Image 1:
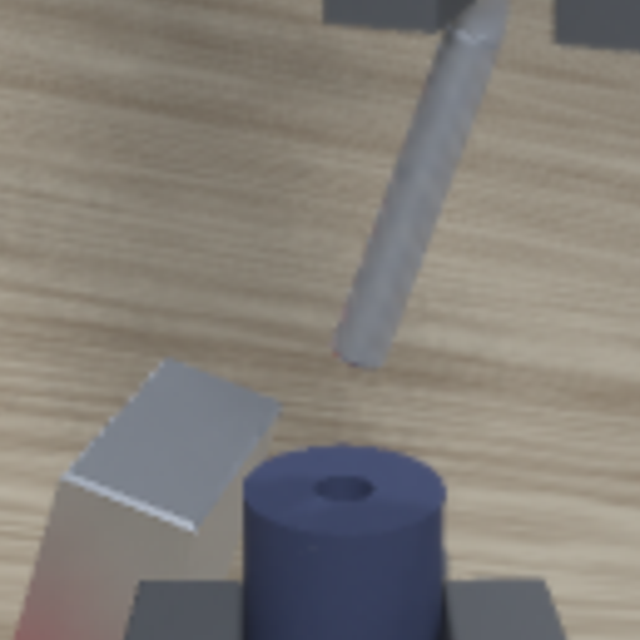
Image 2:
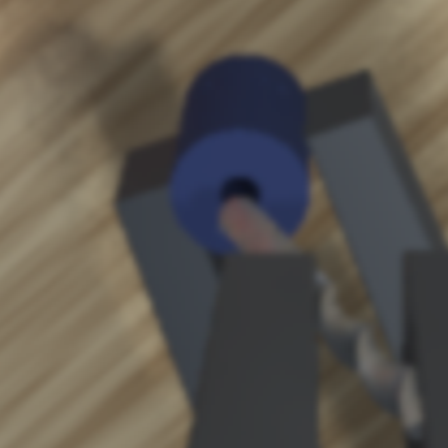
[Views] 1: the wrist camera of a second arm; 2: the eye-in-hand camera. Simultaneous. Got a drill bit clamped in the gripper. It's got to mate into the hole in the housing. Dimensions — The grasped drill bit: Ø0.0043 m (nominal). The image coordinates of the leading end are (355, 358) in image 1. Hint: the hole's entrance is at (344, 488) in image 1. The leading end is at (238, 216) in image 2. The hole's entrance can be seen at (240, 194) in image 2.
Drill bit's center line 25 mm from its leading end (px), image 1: (469, 45)
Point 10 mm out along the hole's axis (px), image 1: (345, 365)
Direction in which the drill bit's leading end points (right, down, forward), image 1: [-0.31, 0.91, 0.26]
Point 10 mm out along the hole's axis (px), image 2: (237, 234)
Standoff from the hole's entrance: 10 mm
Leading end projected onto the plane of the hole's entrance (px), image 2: (240, 177)
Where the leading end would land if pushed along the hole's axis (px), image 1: (354, 477)
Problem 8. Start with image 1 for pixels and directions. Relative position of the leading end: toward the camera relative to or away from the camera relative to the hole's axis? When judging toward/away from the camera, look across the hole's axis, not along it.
Away
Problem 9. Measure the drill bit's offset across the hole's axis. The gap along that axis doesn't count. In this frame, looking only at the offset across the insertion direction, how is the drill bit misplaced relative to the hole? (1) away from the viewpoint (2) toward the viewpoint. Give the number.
1
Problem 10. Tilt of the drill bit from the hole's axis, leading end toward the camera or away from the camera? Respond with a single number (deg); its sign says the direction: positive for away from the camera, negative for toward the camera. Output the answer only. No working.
-3
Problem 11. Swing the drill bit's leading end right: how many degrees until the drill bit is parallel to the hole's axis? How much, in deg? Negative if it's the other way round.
18
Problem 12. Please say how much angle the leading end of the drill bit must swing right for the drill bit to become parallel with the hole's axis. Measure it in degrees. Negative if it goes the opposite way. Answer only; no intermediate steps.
18
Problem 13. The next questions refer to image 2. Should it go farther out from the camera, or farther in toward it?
Farther out from the camera, 2 mm.
